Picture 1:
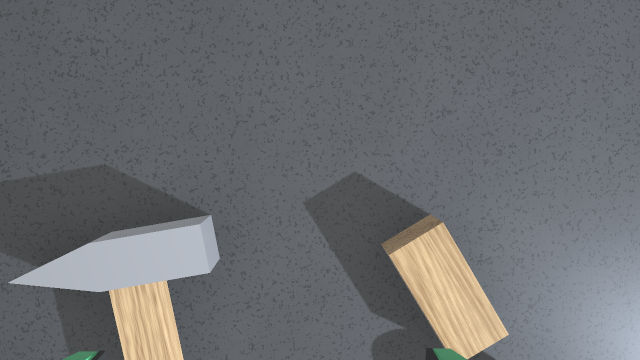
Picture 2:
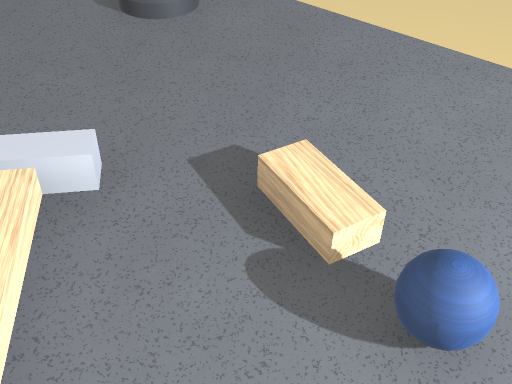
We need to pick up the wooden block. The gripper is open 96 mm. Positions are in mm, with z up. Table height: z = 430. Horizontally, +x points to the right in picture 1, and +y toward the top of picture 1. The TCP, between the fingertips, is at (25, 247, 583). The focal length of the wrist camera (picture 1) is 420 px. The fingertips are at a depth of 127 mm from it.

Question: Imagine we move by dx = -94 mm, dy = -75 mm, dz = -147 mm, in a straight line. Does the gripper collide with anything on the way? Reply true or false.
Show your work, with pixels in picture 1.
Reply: Path of the gripper's tip: (268, 357) to (144, 352)
Height above the table: 153 mm to 7 mm
Nothing is in the way.
Answer: false

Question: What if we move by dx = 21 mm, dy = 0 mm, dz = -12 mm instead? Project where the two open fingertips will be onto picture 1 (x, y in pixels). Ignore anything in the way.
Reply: (187, 338) and (476, 337)

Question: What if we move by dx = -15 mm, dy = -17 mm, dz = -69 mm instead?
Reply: (144, 317) and (350, 316)

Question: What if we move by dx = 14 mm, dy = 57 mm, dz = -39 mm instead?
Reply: (185, 160) and (436, 163)

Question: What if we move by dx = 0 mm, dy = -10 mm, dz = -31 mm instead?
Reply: (146, 339) and (401, 338)

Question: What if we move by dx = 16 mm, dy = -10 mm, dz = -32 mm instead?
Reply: (189, 337) and (440, 336)
